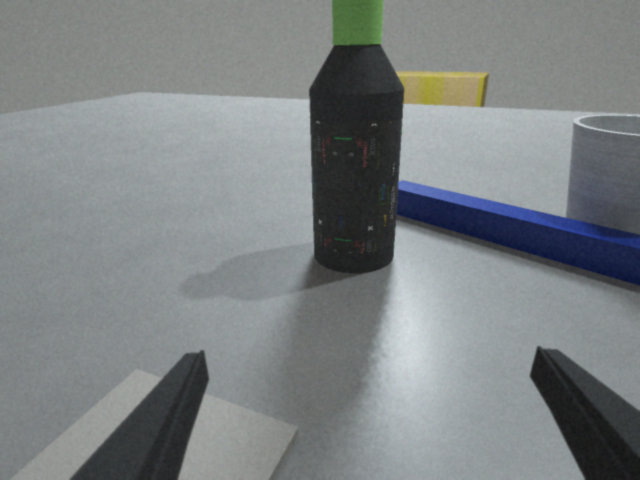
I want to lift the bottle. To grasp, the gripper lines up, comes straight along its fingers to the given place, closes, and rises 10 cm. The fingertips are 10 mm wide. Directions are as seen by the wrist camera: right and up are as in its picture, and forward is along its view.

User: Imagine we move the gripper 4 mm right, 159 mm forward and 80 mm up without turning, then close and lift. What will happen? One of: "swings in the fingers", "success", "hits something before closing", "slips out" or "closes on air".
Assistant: success
